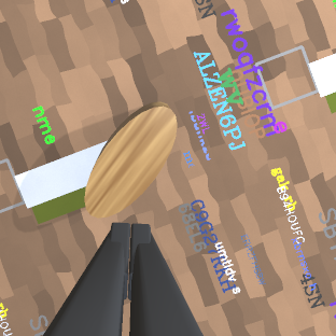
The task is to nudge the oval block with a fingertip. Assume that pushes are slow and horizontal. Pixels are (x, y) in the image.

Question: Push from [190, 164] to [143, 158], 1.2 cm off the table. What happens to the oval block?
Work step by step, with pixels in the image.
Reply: In the image, it goes mostly left.
The center of mass is at [131, 156].
The push's line passes through the center of mass.
Pushing left, through the center of mass, slides it with almost no turn.
Answer: It slides along with almost no turn.
